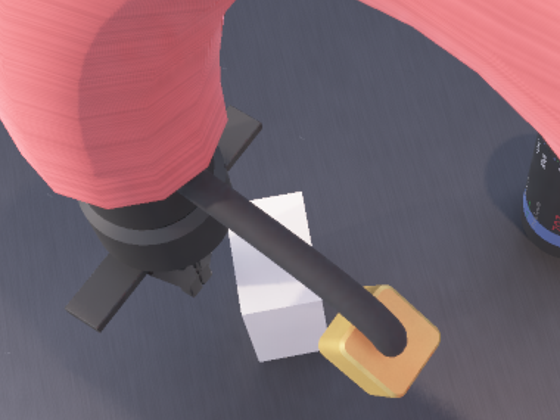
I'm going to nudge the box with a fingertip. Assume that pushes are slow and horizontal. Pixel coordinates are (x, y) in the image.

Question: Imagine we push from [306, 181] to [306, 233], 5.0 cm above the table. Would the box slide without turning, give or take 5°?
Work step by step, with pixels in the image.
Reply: In the image, it goes mostly down.
The center of mass is at [279, 280]. Projected to the push's height, it's at [277, 270].
The push's line passes right of the center of mass.
Pushing down, right of the center of mass, turns it clockwise.
Answer: No
